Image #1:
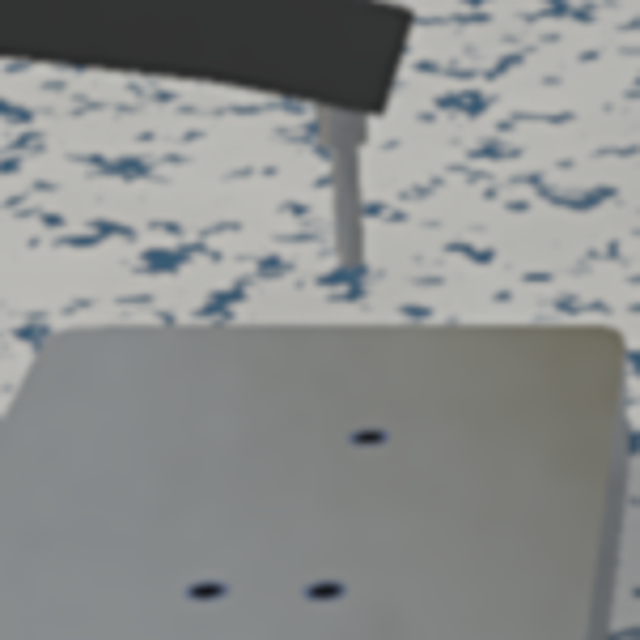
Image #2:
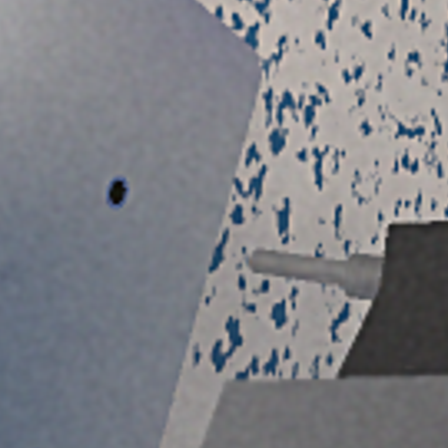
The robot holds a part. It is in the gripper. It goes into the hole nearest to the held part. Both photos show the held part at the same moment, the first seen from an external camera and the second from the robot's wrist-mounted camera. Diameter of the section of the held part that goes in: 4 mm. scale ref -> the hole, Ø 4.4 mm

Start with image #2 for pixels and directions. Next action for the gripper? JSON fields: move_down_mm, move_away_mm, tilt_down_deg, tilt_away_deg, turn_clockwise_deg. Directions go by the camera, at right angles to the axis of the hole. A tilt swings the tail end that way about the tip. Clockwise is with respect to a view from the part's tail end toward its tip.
{"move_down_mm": -8.1, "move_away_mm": 1.4, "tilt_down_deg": 0, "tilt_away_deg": 0, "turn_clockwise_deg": 0}
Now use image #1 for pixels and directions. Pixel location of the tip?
(351, 264)
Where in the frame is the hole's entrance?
(368, 437)
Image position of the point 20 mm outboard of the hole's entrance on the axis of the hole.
(361, 308)
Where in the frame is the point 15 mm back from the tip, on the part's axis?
(345, 161)
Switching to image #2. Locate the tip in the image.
(253, 260)
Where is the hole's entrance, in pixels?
(117, 192)
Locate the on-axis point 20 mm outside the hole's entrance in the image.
(214, 204)
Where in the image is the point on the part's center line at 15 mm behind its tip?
(336, 272)
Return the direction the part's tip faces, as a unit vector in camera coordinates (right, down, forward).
[-0.93, -0.06, 0.37]
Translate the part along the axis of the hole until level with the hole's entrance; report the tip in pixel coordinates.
(103, 238)
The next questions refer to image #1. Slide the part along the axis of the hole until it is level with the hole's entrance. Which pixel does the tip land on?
(362, 462)
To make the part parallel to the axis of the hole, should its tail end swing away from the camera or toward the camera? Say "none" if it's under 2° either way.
none
